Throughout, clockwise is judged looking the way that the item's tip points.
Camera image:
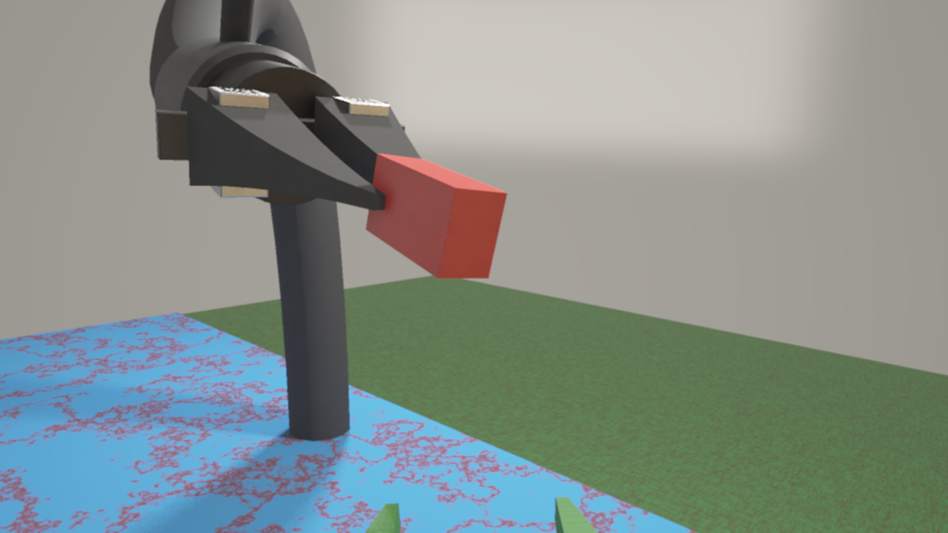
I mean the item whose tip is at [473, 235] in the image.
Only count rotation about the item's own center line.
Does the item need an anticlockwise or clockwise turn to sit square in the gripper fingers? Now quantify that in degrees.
5 deg clockwise
